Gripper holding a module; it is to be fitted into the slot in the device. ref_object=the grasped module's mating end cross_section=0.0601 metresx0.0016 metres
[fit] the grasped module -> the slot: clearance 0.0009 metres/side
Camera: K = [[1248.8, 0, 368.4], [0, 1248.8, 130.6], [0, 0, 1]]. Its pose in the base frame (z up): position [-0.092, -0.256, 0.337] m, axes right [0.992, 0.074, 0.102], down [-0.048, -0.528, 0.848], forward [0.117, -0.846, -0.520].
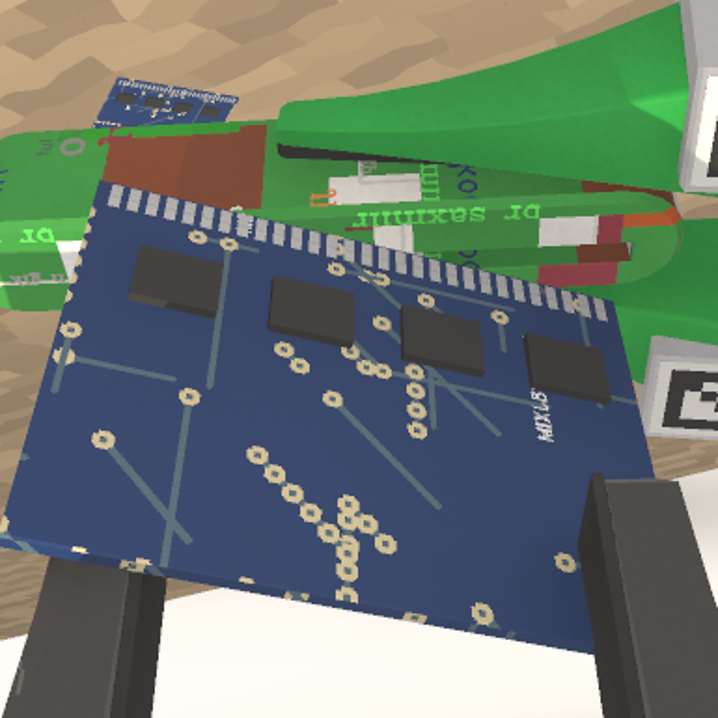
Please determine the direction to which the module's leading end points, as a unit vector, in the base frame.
[0.12, -0.39, -0.91]
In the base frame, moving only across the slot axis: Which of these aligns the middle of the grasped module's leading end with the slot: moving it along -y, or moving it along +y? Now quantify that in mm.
6 mm -y
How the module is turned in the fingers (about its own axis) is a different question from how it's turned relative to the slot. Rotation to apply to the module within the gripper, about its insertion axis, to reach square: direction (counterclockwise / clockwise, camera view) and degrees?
counterclockwise, 18°
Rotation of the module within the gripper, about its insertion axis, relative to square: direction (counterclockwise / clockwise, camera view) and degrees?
clockwise, 18°
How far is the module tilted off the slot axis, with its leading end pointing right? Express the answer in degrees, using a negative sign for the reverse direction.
+1
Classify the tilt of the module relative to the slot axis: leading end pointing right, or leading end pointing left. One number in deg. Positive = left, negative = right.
-1
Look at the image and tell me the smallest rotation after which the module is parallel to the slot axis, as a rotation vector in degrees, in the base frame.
[7, 1, 0]
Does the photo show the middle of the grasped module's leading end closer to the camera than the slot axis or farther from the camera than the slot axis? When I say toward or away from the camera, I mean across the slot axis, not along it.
Closer
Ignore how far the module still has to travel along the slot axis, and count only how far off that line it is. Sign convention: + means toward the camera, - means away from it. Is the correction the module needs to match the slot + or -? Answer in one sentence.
The correction is -.
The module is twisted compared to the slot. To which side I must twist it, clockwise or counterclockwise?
Counterclockwise
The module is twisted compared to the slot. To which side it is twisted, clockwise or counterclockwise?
Clockwise
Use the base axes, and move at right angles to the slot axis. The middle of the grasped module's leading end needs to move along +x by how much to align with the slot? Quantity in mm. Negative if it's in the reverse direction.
+1
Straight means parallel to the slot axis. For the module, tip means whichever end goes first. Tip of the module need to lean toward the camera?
Yes
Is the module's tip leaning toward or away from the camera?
It's leaning away from the camera.
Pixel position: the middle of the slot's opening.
(367, 265)
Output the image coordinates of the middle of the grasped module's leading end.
(363, 246)
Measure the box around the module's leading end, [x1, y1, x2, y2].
[105, 180, 605, 307]
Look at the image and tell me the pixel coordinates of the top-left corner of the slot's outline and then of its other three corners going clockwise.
(103, 268), (633, 243), (631, 262), (108, 287)
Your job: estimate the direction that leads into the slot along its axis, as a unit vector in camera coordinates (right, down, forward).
[-0.01, -0.68, 0.74]
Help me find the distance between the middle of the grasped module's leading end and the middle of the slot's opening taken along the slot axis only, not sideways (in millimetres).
3
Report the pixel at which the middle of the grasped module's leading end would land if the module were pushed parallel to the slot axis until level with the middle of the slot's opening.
(363, 229)
